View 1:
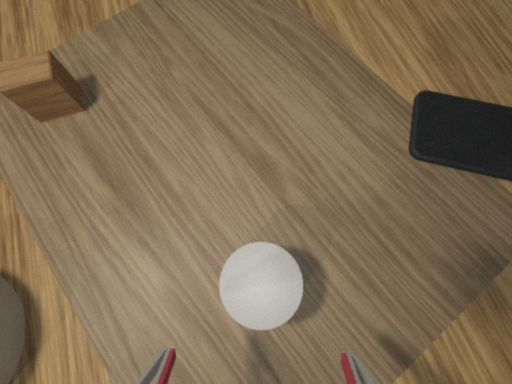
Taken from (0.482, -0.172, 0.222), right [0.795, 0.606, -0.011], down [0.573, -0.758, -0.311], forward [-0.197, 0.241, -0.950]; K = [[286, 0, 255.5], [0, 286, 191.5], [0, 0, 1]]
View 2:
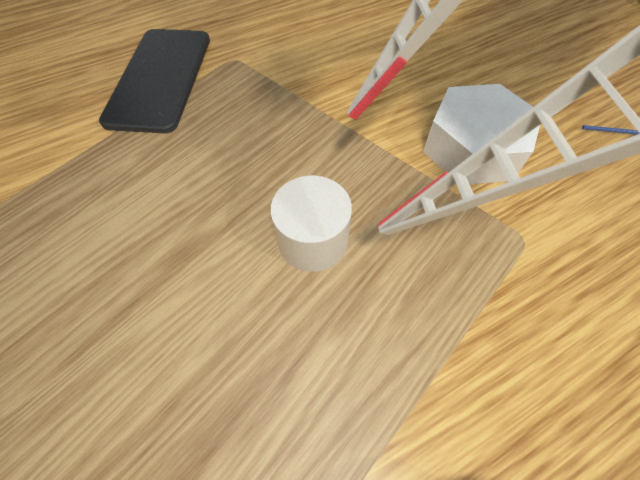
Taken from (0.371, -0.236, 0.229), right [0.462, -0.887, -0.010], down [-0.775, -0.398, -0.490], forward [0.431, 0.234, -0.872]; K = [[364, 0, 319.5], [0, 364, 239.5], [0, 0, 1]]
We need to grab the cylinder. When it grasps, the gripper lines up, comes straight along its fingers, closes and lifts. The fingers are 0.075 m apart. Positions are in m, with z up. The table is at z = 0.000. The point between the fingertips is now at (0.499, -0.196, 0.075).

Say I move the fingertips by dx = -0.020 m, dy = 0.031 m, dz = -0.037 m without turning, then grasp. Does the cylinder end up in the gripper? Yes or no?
Yes
